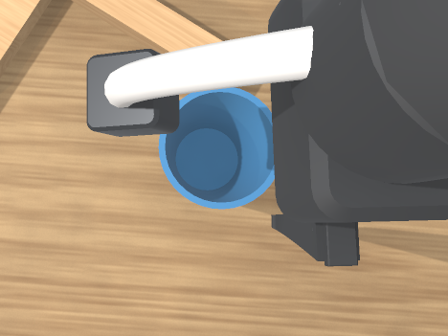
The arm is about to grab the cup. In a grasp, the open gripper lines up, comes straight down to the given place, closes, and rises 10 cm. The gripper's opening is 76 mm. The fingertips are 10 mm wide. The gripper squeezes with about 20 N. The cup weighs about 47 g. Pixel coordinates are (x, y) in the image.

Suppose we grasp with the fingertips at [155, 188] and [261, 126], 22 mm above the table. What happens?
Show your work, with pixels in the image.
Way in: clear.
The fingers overlap it by 54 mm from their tips.
Width at the pads: 65 mm
Once gripped, the pads press on it head-on.
Weight: about 47 g
Center of mass: [212, 154], 1 mm horizontally from the middle of where it's gripped
The pads can hold that.
Answer: It's held firmly, and lifts cleanly.
